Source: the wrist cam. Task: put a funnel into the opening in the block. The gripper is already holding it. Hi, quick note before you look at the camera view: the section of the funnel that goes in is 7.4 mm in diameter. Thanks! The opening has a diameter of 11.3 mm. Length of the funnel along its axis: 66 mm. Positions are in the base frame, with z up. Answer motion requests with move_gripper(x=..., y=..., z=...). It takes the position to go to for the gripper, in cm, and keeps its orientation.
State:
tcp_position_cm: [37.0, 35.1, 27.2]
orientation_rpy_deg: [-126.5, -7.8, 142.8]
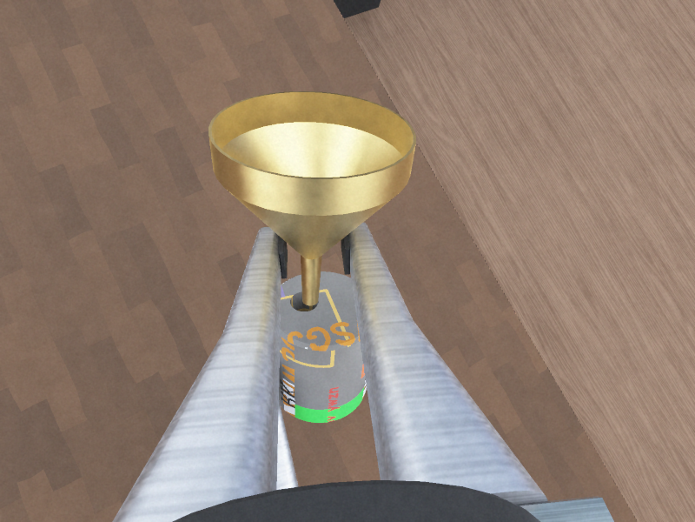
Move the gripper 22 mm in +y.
move_gripper(x=37.0, y=37.3, z=27.2)
